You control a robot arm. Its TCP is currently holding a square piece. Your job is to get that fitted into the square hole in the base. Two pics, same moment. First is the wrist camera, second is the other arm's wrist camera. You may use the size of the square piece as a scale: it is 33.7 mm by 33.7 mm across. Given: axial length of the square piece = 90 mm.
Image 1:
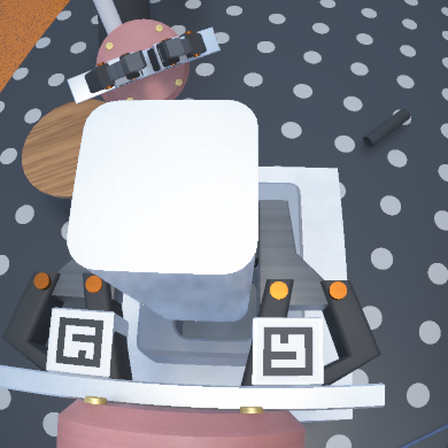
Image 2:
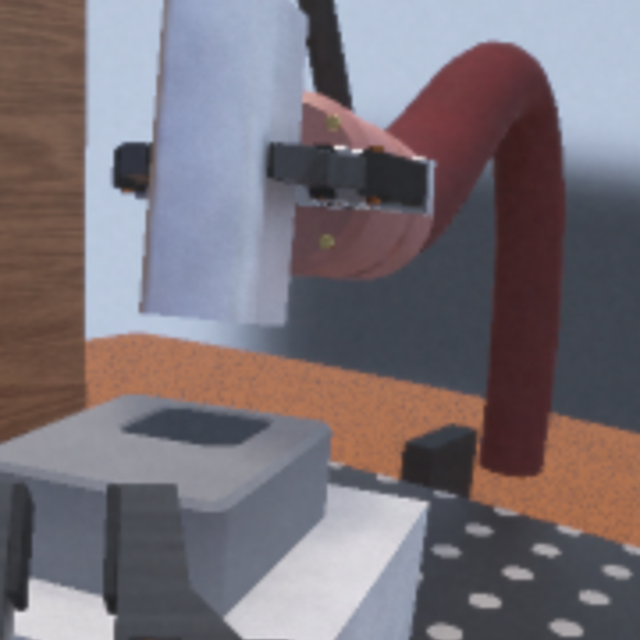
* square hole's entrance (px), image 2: (197, 424)
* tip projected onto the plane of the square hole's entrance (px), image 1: (207, 298)
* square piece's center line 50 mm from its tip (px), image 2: (227, 141)
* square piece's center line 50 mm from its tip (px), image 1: (187, 239)
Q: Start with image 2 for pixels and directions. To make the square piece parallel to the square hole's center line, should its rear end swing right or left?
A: left
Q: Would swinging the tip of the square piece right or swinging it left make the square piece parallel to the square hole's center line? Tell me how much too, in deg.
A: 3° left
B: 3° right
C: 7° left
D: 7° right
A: B
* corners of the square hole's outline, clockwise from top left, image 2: (111, 429), (170, 403), (277, 419), (228, 448)
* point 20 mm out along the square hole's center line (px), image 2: (198, 355)
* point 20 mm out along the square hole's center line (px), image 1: (215, 284)
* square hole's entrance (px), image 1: (217, 298)
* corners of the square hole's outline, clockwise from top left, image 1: (179, 258), (259, 260), (258, 339), (173, 337)
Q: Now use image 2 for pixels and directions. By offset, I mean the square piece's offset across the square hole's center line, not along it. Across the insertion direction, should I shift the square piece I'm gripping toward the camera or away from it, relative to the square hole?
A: I should shift it away from the camera.
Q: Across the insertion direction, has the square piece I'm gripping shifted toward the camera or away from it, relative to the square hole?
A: It has shifted toward the camera.
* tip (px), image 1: (202, 275)
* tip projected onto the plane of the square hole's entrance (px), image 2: (210, 426)
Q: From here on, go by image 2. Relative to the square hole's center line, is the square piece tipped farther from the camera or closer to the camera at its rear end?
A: farther
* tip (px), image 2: (213, 319)
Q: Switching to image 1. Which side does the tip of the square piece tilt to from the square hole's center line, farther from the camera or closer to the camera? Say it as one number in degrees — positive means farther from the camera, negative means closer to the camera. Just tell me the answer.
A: 8
